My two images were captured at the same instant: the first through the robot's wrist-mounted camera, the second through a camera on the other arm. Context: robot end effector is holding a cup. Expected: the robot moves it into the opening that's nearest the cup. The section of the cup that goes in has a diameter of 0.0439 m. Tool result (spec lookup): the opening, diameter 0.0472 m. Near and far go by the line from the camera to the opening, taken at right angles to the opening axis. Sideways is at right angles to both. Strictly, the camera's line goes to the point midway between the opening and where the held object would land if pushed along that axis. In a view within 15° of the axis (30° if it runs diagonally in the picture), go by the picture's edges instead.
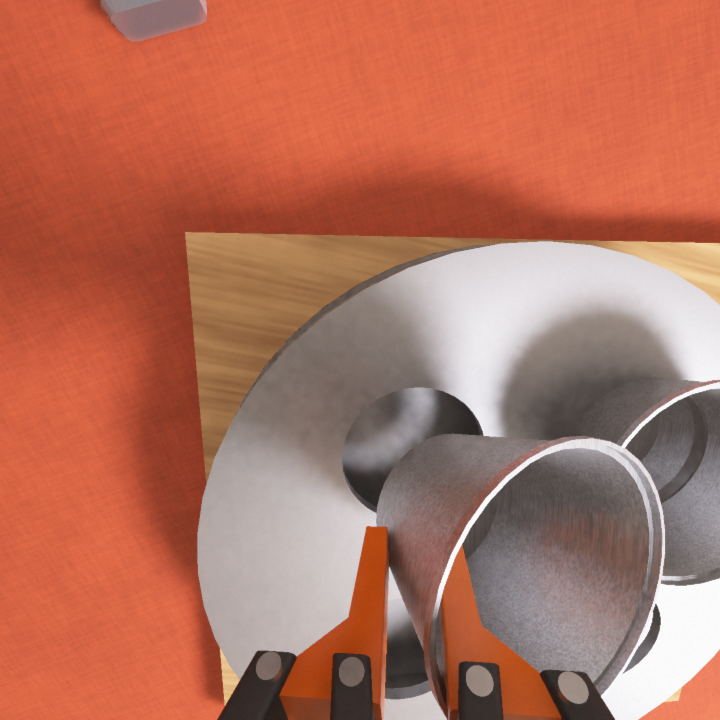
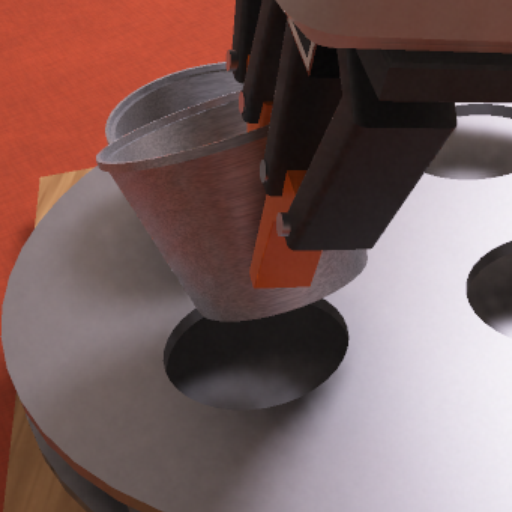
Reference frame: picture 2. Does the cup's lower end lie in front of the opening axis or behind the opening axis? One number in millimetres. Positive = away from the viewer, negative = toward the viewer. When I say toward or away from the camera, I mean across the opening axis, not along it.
5.9

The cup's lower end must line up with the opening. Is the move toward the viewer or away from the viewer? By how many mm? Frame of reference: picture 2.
toward, 5.9 mm

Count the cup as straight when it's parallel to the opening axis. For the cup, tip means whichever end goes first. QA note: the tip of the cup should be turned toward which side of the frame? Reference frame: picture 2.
Left

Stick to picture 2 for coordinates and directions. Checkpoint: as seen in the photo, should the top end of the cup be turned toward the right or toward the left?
right

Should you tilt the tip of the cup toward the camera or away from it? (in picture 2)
away

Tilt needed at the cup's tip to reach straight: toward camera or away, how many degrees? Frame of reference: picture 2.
Away, 18°
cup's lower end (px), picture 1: (442,505)
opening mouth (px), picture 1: (414,456)
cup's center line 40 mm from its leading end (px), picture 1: (552,585)
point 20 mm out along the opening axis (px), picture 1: (430,490)
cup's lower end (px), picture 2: (281,281)
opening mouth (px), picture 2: (255,343)
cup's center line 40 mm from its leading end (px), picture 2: (232,126)
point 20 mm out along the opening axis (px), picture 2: (243,280)
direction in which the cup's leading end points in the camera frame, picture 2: [0.29, 0.89, 0.34]
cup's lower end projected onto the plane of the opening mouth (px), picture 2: (288,322)
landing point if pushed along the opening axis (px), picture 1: (430,481)
